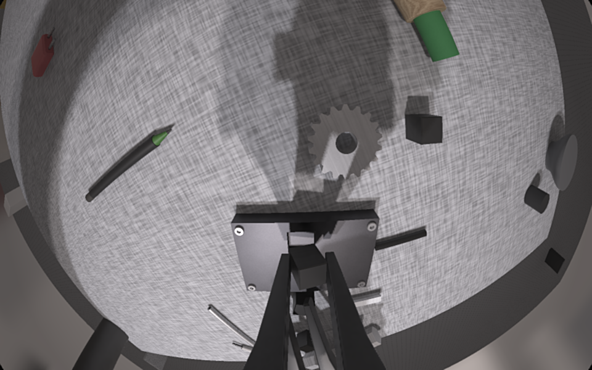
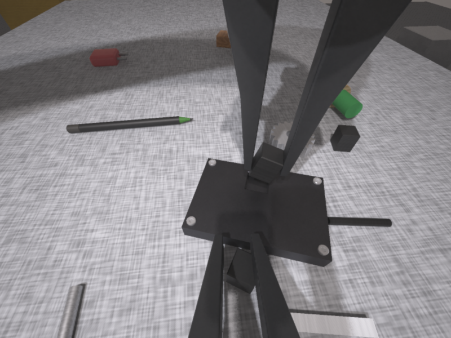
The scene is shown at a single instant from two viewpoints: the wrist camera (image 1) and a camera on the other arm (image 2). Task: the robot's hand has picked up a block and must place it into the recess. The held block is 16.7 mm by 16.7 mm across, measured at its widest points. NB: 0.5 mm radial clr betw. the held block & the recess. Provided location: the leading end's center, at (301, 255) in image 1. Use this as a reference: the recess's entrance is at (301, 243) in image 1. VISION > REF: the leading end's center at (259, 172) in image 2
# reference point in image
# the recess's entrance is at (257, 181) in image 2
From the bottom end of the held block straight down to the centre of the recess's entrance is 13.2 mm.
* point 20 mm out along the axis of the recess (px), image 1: (301, 262)
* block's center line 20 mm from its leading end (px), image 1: (312, 275)
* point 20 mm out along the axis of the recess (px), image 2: (260, 166)
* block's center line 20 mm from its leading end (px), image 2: (271, 155)
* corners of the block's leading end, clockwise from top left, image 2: (251, 161), (269, 168), (268, 183), (249, 175)
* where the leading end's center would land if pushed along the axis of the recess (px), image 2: (257, 182)
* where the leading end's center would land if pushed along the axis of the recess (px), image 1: (301, 243)

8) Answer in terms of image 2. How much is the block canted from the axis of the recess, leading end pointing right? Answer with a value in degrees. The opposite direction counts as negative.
-17

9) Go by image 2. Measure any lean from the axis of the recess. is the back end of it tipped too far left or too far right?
right
